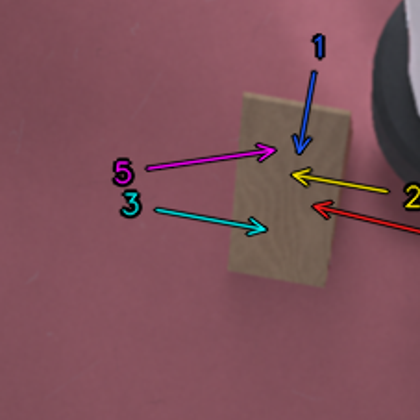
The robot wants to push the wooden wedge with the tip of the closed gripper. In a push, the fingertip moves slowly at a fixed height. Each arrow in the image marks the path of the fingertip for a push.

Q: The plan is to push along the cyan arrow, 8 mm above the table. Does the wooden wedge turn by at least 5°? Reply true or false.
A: true
